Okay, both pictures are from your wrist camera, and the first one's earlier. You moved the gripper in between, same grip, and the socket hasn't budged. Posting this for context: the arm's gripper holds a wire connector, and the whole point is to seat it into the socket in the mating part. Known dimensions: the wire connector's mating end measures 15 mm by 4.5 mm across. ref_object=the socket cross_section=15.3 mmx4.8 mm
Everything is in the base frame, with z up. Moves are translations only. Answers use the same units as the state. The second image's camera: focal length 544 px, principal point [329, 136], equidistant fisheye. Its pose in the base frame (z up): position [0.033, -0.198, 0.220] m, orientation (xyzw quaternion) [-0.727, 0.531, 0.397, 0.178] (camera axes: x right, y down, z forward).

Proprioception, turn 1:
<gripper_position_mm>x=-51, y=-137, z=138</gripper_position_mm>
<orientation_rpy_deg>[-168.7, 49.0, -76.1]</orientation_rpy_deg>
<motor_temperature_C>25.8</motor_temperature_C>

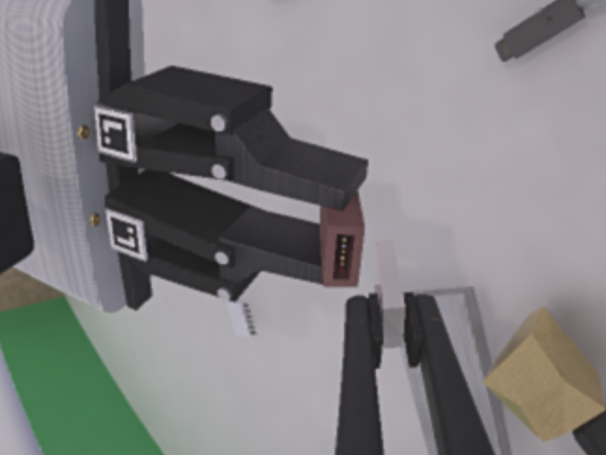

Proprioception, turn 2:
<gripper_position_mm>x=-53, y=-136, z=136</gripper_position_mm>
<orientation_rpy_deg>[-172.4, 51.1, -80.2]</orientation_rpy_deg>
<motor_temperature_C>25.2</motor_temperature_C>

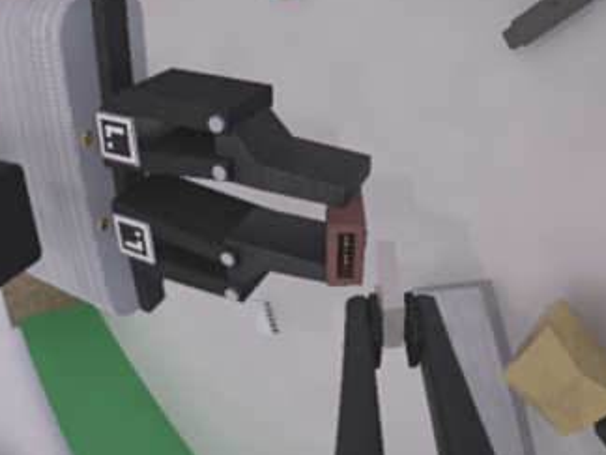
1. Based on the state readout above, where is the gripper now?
x=-53, y=-136, z=136
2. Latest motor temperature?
25.2 C
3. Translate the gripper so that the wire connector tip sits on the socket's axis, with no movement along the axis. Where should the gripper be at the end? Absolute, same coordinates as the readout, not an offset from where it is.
x=-54, y=-130, z=144
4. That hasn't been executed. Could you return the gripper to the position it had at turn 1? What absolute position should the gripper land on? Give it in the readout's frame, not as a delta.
x=-51, y=-137, z=138
